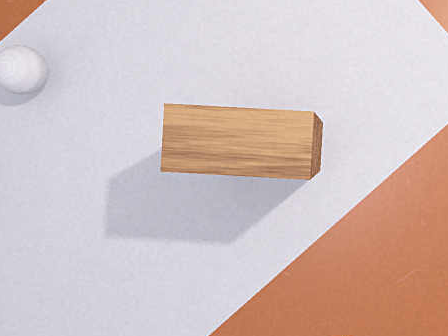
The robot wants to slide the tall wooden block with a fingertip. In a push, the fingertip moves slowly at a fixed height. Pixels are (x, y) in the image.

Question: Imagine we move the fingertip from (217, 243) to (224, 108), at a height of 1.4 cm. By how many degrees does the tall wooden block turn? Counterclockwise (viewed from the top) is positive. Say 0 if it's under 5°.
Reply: -32
